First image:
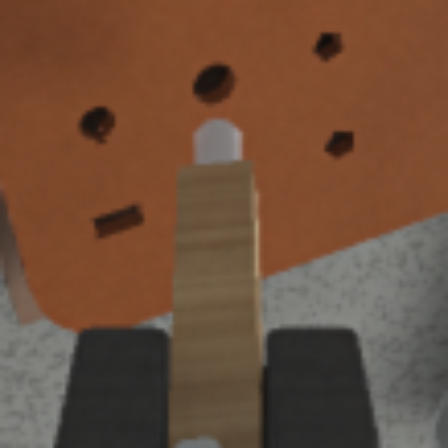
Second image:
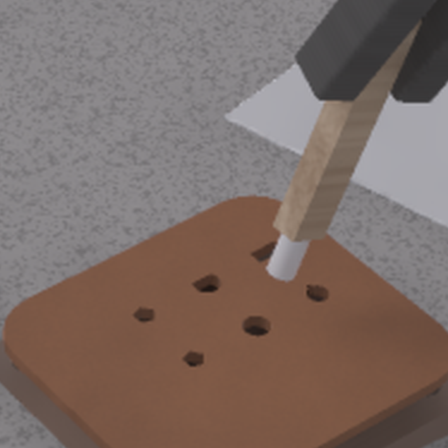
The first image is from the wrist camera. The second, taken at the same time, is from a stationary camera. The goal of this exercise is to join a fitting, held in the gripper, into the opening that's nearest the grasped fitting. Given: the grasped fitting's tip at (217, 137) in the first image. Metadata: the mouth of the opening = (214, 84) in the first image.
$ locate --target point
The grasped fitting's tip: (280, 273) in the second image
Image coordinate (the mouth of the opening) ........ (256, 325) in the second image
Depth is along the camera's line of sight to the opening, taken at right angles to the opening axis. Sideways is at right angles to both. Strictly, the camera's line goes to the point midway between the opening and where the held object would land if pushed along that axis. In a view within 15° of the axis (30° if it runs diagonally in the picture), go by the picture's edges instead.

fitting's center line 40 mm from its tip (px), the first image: (217, 402)
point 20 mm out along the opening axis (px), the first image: (286, 177)
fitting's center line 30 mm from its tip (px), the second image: (348, 117)
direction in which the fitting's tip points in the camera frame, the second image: [-0.27, 0.79, 0.55]
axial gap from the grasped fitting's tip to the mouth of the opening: 10.5 mm
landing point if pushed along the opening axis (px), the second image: (275, 318)
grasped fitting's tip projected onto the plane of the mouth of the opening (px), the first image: (183, 90)

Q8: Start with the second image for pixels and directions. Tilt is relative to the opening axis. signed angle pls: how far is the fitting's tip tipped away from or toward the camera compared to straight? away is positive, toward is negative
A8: -15°

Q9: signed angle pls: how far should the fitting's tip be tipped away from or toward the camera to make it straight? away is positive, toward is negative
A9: +15°

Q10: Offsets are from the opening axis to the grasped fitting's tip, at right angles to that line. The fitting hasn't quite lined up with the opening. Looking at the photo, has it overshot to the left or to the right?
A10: It has overshot to the right.

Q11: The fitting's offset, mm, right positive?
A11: 3.0 mm

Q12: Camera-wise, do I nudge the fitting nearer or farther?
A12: nearer

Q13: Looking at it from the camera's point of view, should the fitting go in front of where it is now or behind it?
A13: front
